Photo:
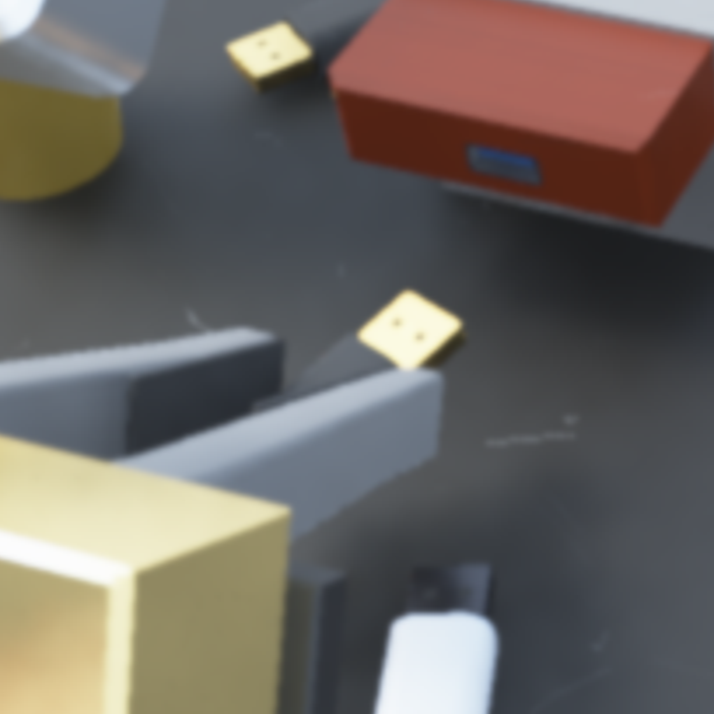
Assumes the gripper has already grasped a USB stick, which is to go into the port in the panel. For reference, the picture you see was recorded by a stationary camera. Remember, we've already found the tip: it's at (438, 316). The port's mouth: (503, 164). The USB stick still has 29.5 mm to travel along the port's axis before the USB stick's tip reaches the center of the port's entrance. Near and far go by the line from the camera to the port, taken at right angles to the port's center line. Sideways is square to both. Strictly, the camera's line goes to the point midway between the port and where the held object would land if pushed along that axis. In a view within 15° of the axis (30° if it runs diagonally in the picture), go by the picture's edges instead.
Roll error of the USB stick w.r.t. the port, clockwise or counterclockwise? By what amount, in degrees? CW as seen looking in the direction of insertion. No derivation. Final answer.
counterclockwise, 1°

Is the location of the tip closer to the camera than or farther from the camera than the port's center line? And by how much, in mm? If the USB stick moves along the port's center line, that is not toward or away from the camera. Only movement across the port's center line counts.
farther, 4.9 mm

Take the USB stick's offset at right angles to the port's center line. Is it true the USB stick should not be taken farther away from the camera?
Yes

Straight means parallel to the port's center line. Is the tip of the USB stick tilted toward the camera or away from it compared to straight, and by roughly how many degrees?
Toward the camera, 17°

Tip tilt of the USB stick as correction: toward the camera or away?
As correction, the tip should be tilted 17° away from the camera.

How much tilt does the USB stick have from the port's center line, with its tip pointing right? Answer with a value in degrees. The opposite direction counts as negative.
11

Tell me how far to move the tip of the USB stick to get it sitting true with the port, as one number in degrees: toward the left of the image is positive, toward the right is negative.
11°

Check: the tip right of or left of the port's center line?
right

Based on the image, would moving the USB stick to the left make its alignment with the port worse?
No

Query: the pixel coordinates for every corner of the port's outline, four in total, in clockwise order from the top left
(467, 145), (535, 160), (539, 183), (472, 168)

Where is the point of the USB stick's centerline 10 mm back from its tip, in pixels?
(392, 357)

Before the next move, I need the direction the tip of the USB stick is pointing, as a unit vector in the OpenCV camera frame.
[0.62, -0.67, 0.41]

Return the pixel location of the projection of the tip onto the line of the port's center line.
(419, 279)

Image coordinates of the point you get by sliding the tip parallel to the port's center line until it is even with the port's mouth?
(520, 201)
